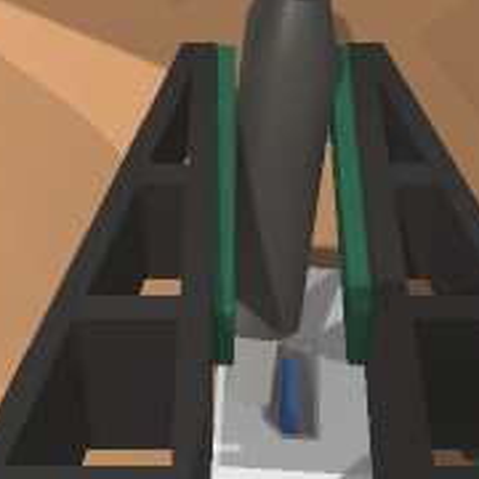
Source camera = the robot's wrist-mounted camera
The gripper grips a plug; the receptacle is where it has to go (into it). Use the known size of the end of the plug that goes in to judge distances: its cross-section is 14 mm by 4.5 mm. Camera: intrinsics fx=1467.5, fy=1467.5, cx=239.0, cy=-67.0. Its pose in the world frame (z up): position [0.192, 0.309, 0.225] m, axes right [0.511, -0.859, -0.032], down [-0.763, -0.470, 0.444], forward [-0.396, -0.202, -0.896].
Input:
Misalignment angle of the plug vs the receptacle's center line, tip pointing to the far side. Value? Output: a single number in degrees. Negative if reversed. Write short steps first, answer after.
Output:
If it were straight, the plug would be seen about 47° from end-on
It's seen about 56° from end-on
Its tail end leans 56 - 47 = 9° to the far side, so its tip points to the near side
=> -9
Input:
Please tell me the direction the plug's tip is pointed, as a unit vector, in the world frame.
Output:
[-0.90, -0.41, 0.16]
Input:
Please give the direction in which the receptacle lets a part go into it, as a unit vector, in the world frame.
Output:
[-0.89, -0.46, 0.00]
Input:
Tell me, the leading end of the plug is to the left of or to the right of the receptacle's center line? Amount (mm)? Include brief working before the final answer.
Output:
Tip at x=246, y=368, receptacle at x=290, y=386
Gap along the axis ≈ 2.3 mm
Pushed straight in, it lands at x=245, y=383
Its miss has a component of 45.2 px left
Scale that way ≈ 8.8 px/mm
Offset = 45.2 / 8.8 = 5.1 mm
=> Left, 5.1 mm
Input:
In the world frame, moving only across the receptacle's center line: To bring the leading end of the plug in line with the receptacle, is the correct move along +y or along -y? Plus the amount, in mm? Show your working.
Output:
Move right ≈ 5.1 mm, along [0.46, -0.89, 0.05]
Move to the far side ≈ 0.2 mm, along [0.02, -0.04, -1.00]
y: 5.1 × -0.89 + 0.2 × -0.04 = -4.5 mm
=> -y, 4.5 mm
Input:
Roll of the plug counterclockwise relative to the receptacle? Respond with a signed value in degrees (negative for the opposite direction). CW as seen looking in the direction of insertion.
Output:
2
